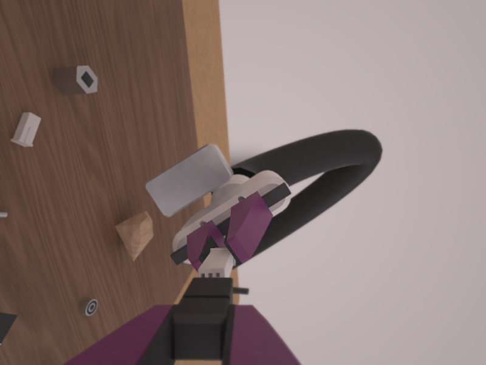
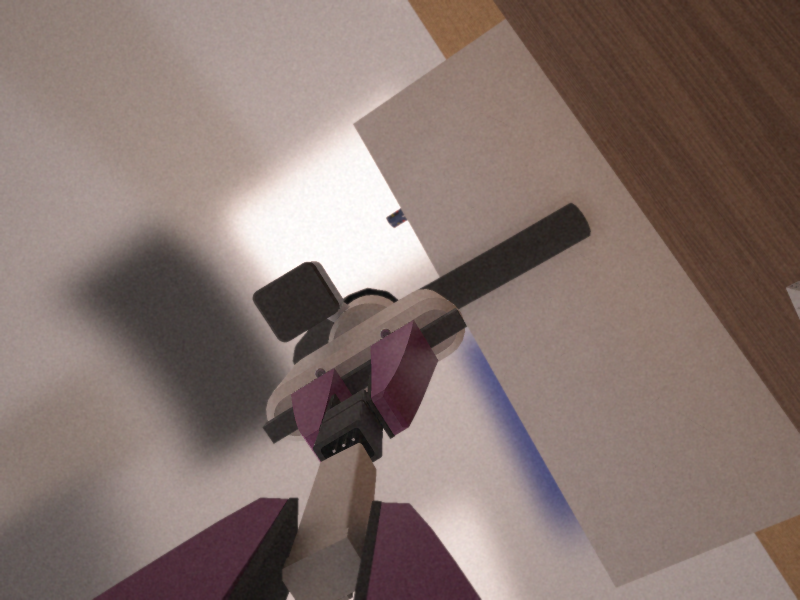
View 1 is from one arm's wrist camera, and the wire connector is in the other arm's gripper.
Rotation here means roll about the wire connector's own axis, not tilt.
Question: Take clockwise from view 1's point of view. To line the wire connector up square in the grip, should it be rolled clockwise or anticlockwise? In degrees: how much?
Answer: Anticlockwise, 29°

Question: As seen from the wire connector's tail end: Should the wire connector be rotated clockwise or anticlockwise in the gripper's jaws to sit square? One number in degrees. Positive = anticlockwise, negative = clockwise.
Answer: -29

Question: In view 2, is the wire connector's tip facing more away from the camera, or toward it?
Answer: Away
